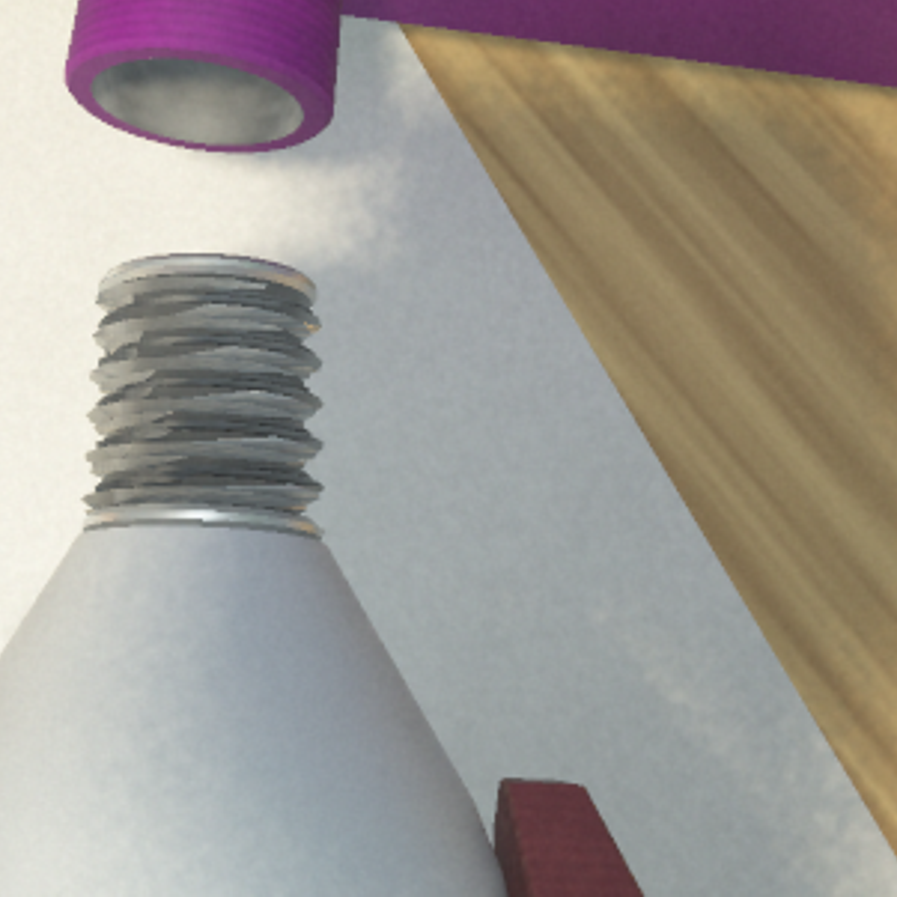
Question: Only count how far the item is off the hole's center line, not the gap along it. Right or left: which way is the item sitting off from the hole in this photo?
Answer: right

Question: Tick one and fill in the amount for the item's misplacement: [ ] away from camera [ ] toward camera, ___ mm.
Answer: Toward camera, 1.3 mm

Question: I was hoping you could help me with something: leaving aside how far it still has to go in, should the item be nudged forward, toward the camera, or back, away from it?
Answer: back

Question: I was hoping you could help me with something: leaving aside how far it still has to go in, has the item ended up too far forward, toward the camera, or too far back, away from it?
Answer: forward

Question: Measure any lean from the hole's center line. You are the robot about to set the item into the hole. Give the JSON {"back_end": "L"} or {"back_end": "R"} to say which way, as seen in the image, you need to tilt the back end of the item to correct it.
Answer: {"back_end": "L"}

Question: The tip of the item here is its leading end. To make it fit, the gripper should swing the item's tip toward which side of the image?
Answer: Right
